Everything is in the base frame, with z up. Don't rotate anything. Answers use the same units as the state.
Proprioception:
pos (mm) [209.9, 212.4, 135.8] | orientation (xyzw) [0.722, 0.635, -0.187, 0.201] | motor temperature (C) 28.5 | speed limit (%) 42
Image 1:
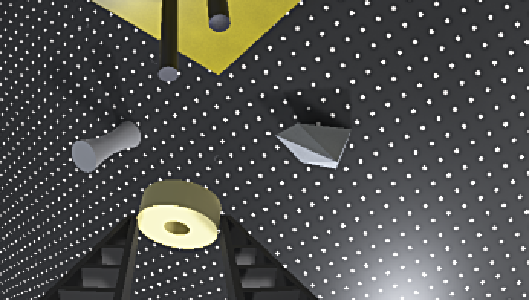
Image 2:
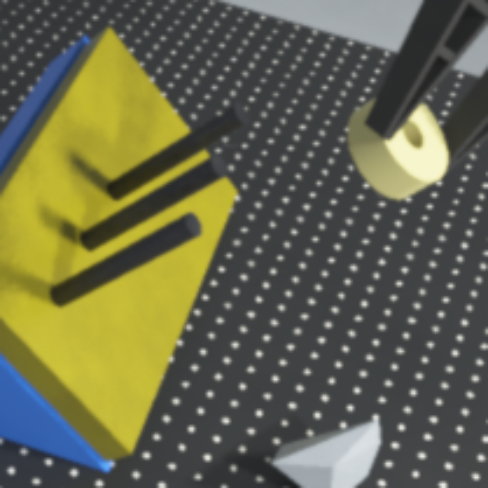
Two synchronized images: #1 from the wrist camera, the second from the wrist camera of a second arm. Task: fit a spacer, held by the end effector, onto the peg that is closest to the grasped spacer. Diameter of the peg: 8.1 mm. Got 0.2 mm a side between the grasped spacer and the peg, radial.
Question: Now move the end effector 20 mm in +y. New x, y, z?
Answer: [209.9, 232.4, 135.8]
